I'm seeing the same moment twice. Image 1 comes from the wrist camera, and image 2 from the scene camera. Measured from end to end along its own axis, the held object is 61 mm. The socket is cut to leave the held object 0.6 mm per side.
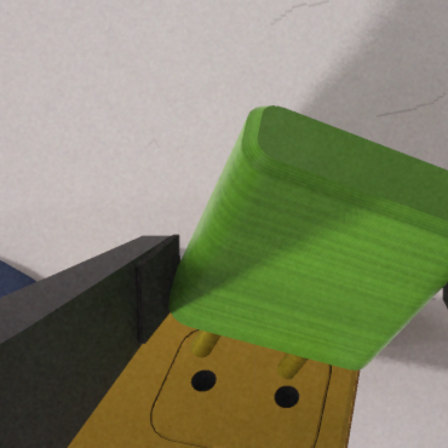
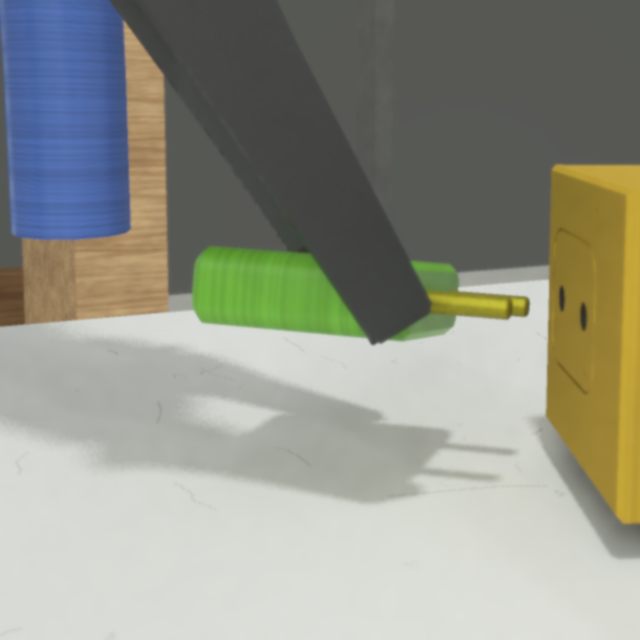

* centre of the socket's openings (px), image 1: [245, 388]
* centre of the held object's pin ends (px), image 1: [244, 360]
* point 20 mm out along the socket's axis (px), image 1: [242, 332]
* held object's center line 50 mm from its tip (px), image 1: [345, 214]
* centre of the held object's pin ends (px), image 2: [520, 307]
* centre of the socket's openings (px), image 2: [572, 307]
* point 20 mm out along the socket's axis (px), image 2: [472, 308]
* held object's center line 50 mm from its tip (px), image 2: [284, 288]
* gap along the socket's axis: 11 mm
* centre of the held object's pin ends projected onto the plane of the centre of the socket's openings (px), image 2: [572, 307]
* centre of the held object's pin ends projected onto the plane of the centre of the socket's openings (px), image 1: [245, 388]
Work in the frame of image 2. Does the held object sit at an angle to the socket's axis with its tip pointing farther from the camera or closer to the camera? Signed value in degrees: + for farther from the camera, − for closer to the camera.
-21
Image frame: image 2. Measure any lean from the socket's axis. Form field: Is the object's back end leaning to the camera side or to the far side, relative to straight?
The back end leans 21° to the far side.
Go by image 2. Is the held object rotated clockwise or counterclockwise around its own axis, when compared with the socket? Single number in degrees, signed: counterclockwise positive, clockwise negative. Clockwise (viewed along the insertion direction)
9
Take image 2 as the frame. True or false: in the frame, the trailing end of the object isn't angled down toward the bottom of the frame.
True
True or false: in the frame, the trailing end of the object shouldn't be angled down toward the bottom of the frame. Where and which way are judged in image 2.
False
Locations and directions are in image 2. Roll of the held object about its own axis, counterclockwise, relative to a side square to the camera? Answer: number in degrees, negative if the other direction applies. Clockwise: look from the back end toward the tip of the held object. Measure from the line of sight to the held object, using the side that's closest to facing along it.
-2
